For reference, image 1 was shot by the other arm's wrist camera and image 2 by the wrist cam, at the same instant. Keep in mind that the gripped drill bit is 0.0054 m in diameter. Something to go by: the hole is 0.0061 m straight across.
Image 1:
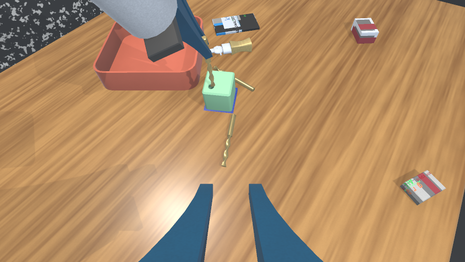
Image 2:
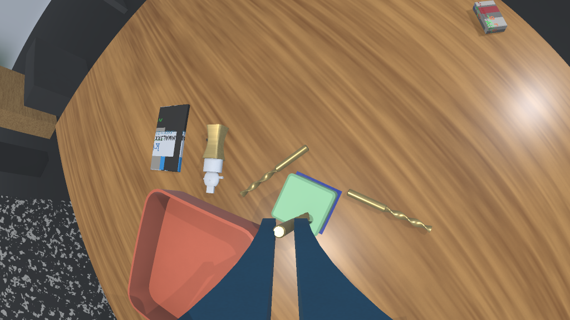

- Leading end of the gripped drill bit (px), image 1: (212, 85)
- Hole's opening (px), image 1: (211, 86)
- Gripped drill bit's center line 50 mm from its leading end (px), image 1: (206, 50)
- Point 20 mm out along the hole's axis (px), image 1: (208, 74)
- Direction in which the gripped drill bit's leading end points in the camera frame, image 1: [0.06, 0.50, 0.87]
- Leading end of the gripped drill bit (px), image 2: (307, 216)
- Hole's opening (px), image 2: (307, 219)
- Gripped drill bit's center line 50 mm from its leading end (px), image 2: (288, 226)
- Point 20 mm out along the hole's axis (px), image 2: (302, 223)
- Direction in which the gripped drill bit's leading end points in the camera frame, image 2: [0.25, 0.10, 0.96]
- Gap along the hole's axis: 0.2 mm
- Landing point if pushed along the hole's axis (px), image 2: (307, 216)
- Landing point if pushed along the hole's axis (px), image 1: (212, 85)
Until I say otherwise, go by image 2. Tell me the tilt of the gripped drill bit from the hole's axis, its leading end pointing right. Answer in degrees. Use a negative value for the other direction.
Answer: 1
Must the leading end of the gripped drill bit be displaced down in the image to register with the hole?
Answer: Yes
